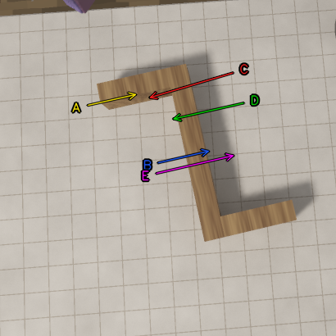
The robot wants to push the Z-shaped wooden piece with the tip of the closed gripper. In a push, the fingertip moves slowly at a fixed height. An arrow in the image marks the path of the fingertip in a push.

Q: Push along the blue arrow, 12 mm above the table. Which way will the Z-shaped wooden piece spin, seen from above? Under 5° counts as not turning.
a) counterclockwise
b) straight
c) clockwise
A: b
